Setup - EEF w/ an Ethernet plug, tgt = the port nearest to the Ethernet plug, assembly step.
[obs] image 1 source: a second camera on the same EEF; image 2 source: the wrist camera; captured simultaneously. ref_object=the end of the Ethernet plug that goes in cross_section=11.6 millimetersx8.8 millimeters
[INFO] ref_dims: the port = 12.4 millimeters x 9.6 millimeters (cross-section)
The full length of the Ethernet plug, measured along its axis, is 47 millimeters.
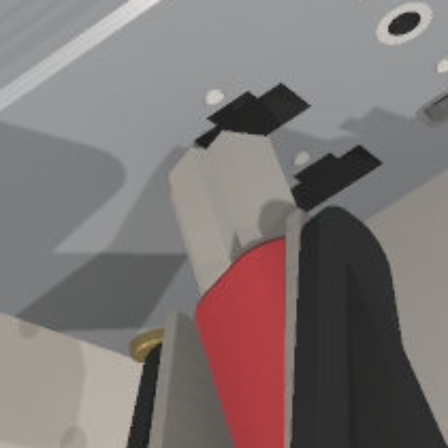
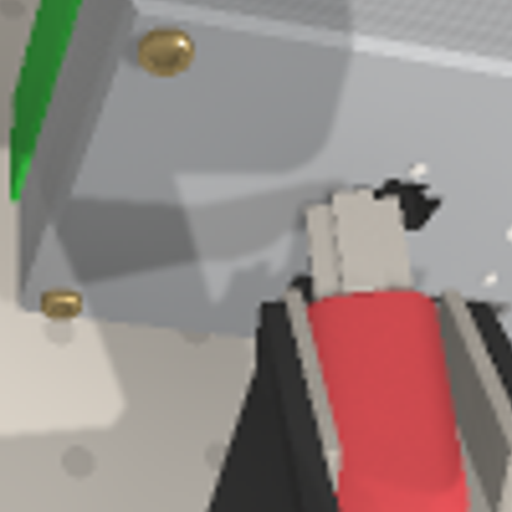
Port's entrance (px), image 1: (253, 123)
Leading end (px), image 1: (217, 163)
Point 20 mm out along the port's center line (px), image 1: (313, 275)
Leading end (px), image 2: (351, 215)
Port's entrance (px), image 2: (388, 209)
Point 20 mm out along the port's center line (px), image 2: (409, 341)
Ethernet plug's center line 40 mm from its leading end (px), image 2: (391, 502)
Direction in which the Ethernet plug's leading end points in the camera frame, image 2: [-0.02, -0.87, 0.50]
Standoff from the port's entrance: 2.2 mm
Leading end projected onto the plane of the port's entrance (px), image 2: (349, 201)
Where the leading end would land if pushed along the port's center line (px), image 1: (212, 148)

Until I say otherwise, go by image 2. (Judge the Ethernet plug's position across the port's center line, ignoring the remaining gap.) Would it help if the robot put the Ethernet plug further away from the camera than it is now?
Yes

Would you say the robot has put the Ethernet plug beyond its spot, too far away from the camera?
No

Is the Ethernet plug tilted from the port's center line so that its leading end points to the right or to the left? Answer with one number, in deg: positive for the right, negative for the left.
0

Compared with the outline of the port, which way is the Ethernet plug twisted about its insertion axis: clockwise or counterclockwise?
It's twisted counterclockwise.

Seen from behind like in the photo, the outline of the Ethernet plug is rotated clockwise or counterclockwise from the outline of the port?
counterclockwise
